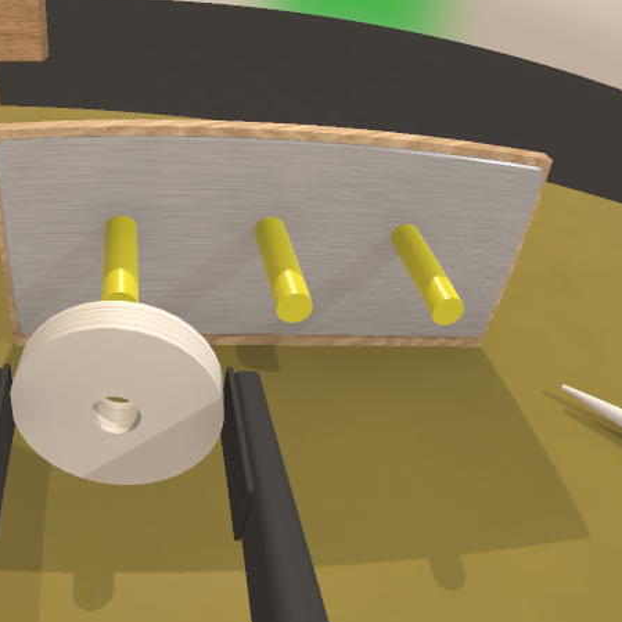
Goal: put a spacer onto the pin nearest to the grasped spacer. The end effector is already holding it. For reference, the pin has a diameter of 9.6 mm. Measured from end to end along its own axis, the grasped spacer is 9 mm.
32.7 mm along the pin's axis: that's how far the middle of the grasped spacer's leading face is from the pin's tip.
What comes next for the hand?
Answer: Swing the spacer's back end 5° to the right and 4° further from the camera, pivoting on its leading end. Move the spacer 5.4 mm further from the camera. Then guide it straight on.
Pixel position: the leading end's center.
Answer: [120, 385]
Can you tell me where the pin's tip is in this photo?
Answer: [119, 307]
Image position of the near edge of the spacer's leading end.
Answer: [122, 300]
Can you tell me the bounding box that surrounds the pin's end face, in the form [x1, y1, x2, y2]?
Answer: [100, 292, 138, 322]
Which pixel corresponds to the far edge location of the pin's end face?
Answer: [119, 322]
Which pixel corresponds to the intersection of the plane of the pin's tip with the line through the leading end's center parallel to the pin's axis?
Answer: [121, 290]
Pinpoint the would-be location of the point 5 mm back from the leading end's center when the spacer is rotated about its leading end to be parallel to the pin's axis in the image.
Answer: [119, 402]
